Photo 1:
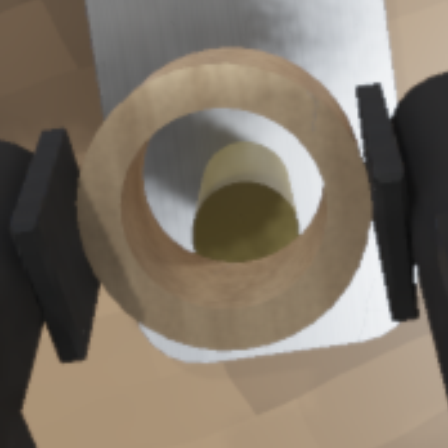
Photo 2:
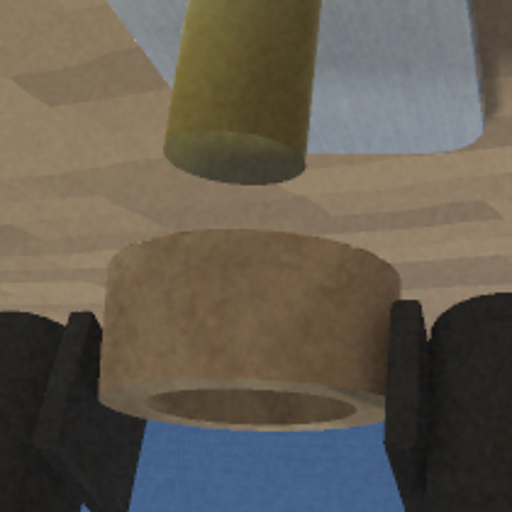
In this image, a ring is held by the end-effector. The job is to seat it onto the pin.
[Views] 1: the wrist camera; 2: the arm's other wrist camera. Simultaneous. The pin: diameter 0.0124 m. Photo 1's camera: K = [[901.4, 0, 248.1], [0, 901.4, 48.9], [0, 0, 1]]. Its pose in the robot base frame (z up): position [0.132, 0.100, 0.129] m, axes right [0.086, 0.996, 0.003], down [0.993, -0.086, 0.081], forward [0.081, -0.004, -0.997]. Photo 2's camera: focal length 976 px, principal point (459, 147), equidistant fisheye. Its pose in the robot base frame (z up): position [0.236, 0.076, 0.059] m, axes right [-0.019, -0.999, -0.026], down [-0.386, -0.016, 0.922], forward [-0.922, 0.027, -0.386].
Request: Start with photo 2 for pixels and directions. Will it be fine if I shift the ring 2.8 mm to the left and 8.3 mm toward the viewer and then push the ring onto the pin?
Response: Not yet. Swing the ring's tail end 3° to the left and 3° away from the viewer, pivoting on its leading end. Then make that move, and slide it straight on.
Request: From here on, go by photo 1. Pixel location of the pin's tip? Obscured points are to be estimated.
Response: (246, 235)
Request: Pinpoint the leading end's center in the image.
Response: (232, 175)
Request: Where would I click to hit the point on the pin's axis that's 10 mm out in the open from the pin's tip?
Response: (246, 263)
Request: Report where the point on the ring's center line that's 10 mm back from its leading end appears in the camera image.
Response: (224, 203)
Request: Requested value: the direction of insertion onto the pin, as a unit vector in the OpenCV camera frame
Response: [0.00, -0.08, 1.00]
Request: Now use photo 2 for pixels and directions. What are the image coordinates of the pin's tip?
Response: (234, 159)
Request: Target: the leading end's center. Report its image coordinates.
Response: (254, 278)
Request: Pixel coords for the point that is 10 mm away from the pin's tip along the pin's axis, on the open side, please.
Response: (221, 273)
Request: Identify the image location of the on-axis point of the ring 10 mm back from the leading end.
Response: (251, 387)
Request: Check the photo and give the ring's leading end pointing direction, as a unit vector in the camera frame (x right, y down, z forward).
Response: [-0.04, -0.91, 0.42]
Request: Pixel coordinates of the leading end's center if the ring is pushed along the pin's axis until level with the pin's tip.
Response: (262, 195)
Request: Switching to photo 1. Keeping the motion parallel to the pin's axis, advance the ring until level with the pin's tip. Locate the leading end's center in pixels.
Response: (233, 159)
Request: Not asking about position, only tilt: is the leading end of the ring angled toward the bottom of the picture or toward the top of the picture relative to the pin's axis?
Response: up
